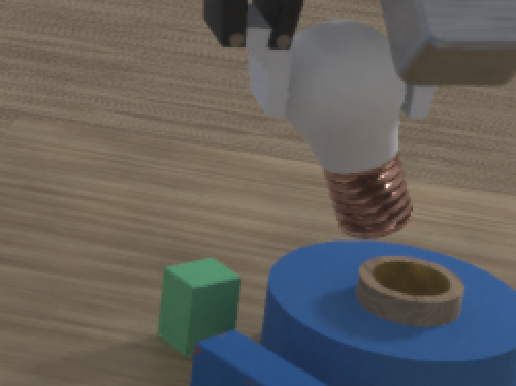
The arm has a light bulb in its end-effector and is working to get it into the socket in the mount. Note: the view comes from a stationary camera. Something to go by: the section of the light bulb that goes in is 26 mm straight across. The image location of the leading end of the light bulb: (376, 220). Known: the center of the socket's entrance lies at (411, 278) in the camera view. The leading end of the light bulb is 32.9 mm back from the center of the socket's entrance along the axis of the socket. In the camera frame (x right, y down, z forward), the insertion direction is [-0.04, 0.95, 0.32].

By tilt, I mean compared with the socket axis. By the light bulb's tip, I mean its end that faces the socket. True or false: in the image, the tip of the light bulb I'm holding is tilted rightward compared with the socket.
True
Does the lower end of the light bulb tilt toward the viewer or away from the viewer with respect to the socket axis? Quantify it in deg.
away, 8°
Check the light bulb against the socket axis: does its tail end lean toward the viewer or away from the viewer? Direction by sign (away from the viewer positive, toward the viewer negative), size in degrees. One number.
-8
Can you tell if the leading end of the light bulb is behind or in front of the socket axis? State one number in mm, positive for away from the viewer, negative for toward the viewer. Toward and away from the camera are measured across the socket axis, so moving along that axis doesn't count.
-29.3
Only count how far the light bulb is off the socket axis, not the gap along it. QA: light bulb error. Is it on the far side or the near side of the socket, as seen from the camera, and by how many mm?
Near side, 29.3 mm
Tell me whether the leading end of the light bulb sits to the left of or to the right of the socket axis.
left
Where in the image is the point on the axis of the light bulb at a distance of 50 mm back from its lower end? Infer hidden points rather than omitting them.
(341, 91)
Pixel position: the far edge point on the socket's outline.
(413, 262)
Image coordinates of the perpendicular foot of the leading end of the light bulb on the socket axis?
(424, 195)
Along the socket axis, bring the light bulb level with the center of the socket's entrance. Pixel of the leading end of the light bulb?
(363, 306)
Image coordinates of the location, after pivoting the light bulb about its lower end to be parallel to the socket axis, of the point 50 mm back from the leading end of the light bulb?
(396, 83)
